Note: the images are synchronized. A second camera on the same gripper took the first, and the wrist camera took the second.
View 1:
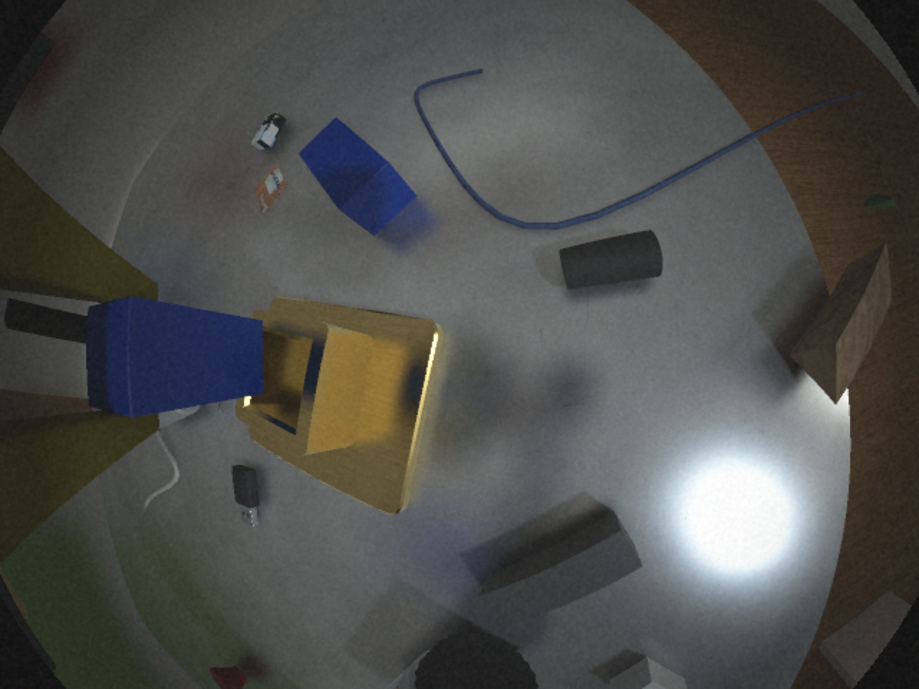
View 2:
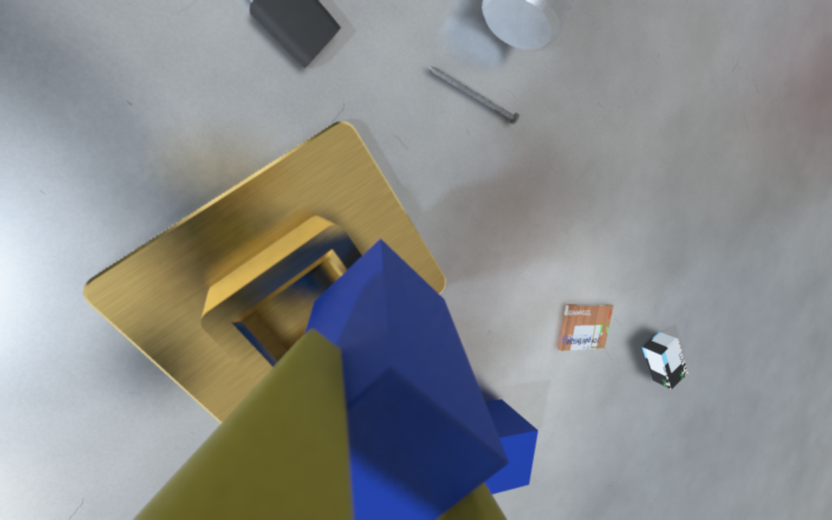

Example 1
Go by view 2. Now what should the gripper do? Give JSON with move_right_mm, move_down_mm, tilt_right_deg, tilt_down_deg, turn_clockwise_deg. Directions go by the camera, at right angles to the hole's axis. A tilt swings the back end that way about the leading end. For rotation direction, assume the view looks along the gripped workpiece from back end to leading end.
{"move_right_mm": -17.2, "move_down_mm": 7.9, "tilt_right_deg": 17, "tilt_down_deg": -8, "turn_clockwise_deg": 13}
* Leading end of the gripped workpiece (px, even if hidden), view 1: [236, 357]
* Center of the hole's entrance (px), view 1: [273, 376]
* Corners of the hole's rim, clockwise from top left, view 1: [259, 329], [308, 343], [293, 429], [246, 404]
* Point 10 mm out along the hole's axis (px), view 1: [251, 374]
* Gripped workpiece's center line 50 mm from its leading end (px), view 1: [131, 356]
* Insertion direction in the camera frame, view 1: [0.31, 0.13, 0.94]
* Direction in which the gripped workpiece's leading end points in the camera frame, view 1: [0.00, 0.03, 1.00]
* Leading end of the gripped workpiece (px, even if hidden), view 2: [380, 299]
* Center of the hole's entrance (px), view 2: [318, 327]
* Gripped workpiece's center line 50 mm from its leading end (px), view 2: [387, 426]
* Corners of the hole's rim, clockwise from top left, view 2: [240, 323], [330, 257], [385, 331], [306, 394]
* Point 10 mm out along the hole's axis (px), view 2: [325, 340]
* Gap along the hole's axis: 6 mm
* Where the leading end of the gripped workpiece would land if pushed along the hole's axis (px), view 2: [374, 294]
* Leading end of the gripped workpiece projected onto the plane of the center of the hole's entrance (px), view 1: [247, 358]
